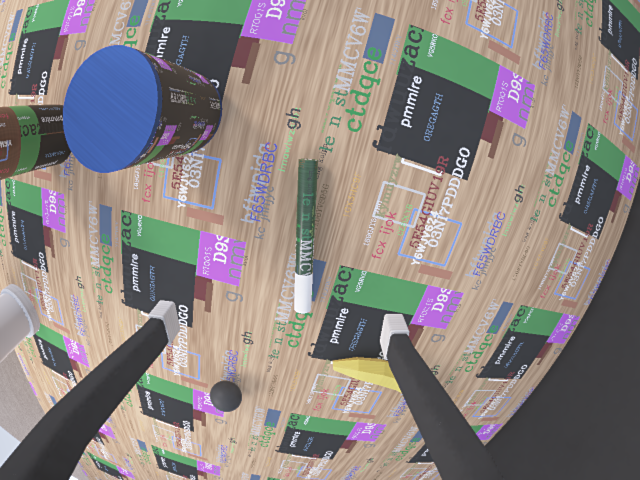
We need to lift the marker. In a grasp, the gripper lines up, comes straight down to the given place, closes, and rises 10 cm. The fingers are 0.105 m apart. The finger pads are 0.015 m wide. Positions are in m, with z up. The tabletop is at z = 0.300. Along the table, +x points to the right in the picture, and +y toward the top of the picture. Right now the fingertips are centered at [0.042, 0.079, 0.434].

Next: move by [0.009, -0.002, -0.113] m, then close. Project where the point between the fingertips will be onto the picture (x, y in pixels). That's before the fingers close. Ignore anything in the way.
[304, 244]

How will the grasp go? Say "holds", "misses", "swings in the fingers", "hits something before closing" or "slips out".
misses

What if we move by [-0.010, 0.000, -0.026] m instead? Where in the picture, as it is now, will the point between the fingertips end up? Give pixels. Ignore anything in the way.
[265, 297]

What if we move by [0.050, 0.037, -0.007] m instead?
[382, 250]

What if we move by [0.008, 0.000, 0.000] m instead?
[292, 325]

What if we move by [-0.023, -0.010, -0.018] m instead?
[241, 319]

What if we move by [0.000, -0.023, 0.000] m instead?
[279, 359]

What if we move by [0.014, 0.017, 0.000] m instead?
[302, 296]
